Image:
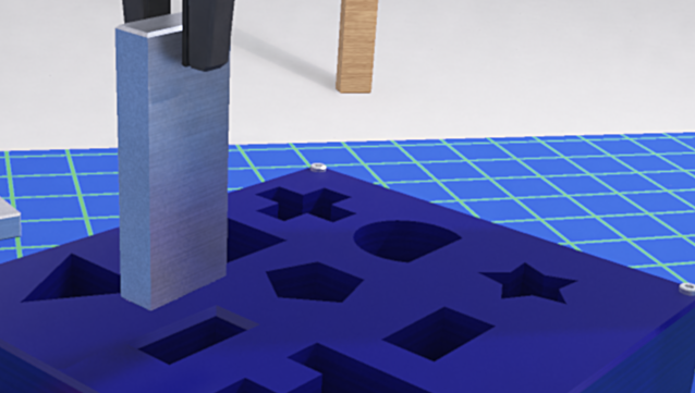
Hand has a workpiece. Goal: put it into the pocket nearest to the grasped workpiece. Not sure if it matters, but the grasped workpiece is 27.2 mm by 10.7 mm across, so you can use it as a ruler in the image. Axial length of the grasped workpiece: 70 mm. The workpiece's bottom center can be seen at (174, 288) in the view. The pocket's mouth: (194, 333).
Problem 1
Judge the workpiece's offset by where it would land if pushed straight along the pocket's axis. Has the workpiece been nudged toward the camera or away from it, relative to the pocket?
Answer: Toward it
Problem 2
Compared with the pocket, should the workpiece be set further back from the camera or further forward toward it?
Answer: Further back
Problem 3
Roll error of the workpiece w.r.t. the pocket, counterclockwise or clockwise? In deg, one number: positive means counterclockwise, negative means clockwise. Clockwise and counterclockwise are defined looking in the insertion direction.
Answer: 2
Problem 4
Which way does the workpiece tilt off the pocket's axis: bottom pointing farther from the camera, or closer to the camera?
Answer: farther
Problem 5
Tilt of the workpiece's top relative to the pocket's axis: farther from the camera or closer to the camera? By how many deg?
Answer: 3 degrees closer
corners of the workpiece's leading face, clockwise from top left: (125, 299), (197, 267), (221, 278), (151, 311)
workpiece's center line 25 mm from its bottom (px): (174, 199)
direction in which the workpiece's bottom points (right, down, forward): [-0.07, 0.90, 0.43]
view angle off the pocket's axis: 63 degrees
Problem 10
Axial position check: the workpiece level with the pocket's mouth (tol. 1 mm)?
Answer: no
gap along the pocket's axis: 15.3 mm
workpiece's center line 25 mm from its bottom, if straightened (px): (175, 198)
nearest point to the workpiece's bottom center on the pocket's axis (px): (194, 281)
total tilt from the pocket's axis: 3 degrees
